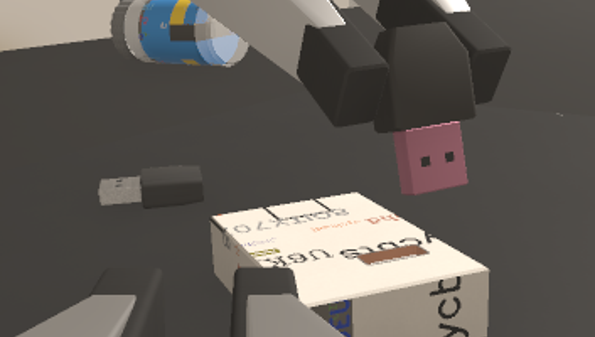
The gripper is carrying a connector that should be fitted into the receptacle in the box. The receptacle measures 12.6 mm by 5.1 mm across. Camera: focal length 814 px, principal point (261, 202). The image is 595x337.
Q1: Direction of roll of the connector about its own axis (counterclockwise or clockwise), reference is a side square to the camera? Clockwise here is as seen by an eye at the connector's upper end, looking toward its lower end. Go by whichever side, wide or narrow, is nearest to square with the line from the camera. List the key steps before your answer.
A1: Across its lower end, its midline runs from (407, 195) to (461, 184)
Square to the camera, that would run from (402, 194) to (467, 185)
So it's rolled about 34° counterclockwise
=> counterclockwise
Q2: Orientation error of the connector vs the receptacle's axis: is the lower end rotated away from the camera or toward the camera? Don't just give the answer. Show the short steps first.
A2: If it were straight, the connector would be seen about 73° from end-on
It's seen about 84° from end-on
Its upper end leans 84 - 73 = 11° away from the camera, so its lower end points toward the camera
=> toward
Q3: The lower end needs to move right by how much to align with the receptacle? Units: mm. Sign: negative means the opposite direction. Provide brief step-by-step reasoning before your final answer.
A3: Lower end at (435, 189), receptacle at (392, 254)
Gap along the axis ≈ 11.5 mm
Pushed straight in, it lands at (434, 247)
Its miss has a component of 42.0 px right
Scale that way ≈ 5.36 px/mm
Offset = 42.0 / 5.36 = 7.8 mm
=> -7.8
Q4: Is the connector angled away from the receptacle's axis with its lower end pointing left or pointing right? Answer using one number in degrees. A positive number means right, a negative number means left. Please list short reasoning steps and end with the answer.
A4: Lower end at (435, 189)
30 mm back along its center line: (412, 28)
If it were straight, that would be at (436, 26)
The difference has a component of 23.9 px left
At about 5.68 px/mm, that's 23.9 / 5.68 = 4.2 mm
Its upper end leans asin(4.2 / 30) = 8° that way, so its lower end points right
=> +8
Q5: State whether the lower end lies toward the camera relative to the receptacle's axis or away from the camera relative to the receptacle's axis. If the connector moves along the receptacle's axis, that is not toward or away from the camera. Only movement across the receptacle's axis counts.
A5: away
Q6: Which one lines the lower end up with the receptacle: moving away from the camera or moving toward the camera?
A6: toward
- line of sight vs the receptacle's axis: 68°
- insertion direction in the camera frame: [0.06, 0.95, 0.30]
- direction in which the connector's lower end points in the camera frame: [0.16, 0.98, 0.09]
